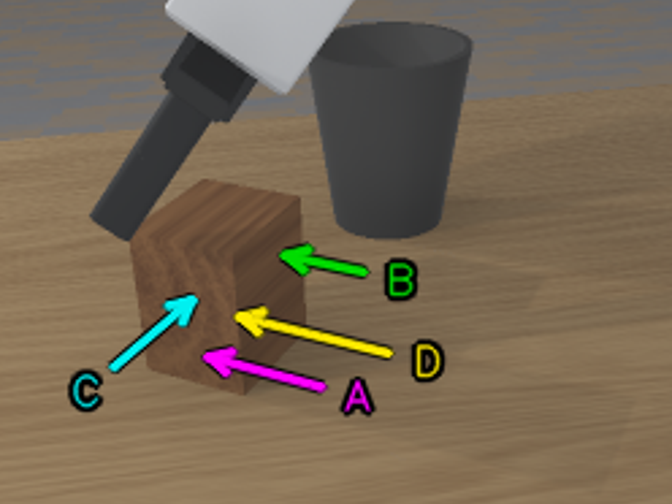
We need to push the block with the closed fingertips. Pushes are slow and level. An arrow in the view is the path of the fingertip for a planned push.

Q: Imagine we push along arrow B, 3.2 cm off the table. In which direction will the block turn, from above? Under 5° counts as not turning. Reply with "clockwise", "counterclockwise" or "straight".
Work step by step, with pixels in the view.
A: The push goes from (363, 272) to (285, 255).
In the view, it goes mostly left.
The center of mass is at (223, 283). Projected to the push's height, it's at (222, 274).
The push's line passes above the center of mass.
Pushing left, above the center of mass, turns it counterclockwise.
Answer: counterclockwise
